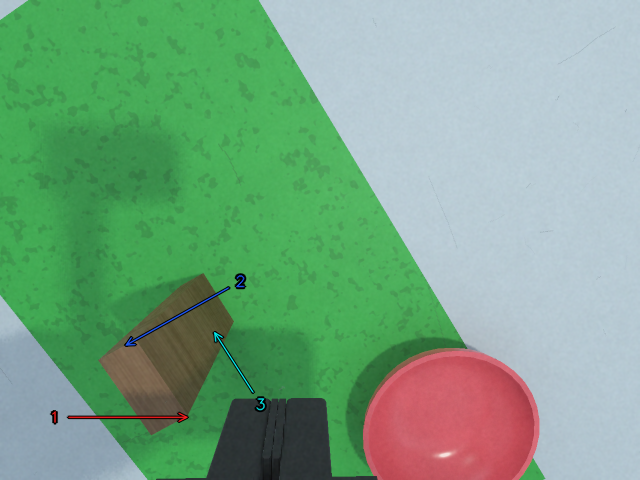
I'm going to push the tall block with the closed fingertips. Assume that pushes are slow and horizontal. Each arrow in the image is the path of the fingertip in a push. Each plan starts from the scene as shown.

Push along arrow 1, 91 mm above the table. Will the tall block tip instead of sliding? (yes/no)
yes

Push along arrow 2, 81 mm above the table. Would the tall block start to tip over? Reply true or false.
true

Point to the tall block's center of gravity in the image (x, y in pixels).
(183, 335)
